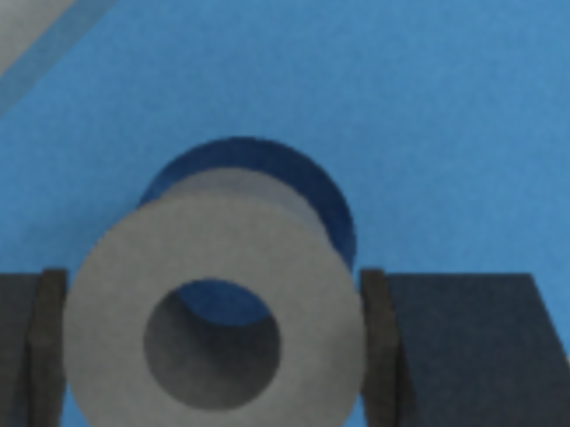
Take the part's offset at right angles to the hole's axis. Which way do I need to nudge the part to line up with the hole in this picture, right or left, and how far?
Right, 1.0 mm
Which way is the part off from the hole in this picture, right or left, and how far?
Left, 1.0 mm
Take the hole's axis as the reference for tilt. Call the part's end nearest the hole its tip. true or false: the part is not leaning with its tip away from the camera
false
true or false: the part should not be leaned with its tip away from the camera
true
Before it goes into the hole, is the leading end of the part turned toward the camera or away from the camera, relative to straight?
away
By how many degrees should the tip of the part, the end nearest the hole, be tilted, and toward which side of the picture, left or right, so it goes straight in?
3° to the left
